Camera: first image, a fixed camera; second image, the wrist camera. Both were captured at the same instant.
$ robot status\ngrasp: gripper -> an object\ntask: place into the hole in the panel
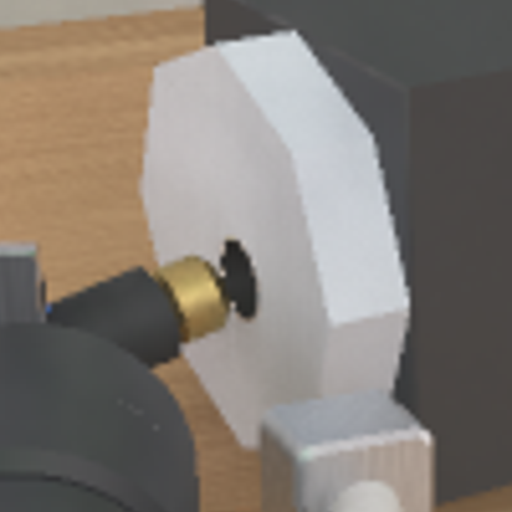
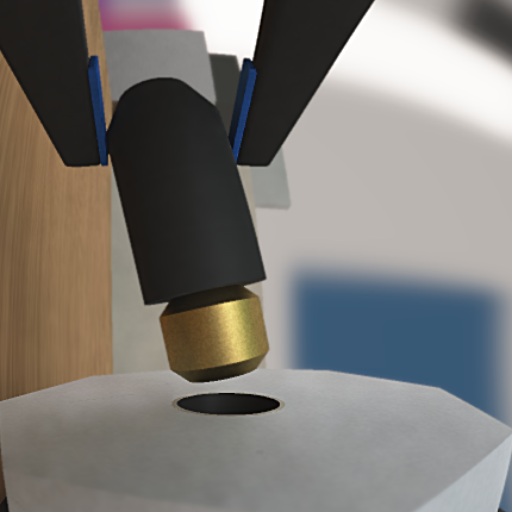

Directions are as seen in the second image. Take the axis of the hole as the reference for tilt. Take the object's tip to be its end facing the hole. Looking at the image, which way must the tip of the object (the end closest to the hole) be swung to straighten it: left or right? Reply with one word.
left
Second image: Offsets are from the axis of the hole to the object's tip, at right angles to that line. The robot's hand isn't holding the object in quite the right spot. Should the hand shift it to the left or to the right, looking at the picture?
It should shift it to the right.
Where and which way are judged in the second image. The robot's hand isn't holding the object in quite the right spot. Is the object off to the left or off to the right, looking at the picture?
It's off to the left.
